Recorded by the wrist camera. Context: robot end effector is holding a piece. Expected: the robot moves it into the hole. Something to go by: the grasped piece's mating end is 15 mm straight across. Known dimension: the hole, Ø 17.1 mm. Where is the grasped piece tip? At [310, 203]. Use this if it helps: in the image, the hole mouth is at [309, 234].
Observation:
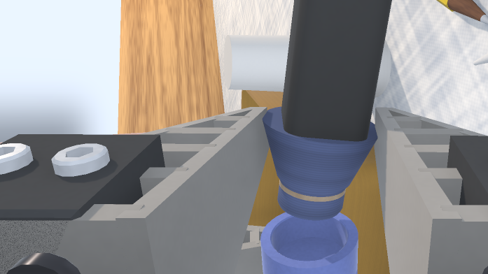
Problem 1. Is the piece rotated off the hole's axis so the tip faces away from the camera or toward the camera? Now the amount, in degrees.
Toward, 4 degrees
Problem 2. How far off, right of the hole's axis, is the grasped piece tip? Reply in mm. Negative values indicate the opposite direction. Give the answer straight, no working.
0.2
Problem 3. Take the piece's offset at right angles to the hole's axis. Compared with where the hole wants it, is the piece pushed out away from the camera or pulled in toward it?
Pushed out
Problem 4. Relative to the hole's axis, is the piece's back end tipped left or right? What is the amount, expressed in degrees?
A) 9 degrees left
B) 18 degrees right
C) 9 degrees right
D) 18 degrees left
C
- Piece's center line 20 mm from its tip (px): [322, 120]
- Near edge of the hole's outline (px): [310, 259]
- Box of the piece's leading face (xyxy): [278, 189, 340, 220]
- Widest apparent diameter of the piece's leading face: 62 px
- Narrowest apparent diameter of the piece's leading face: 30 px
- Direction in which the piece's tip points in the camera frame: [-0.15, 0.95, 0.26]
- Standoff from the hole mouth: 5.9 mm
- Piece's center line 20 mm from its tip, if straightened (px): [307, 122]
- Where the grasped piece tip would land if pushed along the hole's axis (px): [310, 225]
